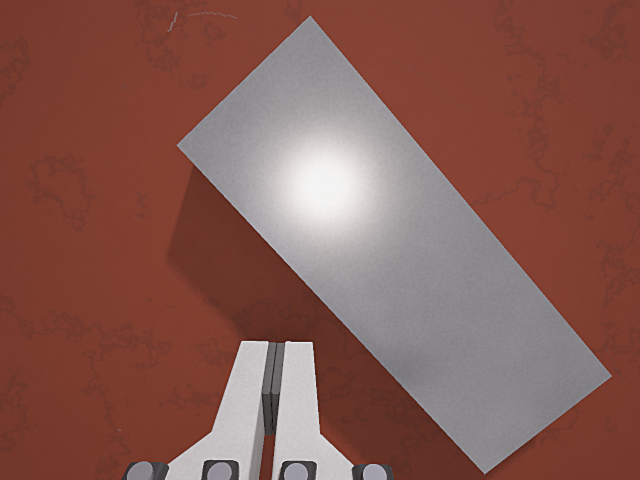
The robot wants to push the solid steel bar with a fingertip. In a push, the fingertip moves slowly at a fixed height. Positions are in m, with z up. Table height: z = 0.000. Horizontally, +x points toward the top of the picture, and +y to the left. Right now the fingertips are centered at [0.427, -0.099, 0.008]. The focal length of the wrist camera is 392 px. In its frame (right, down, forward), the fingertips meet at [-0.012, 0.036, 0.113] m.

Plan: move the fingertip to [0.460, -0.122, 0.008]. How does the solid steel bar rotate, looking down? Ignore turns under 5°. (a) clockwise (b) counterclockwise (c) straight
a
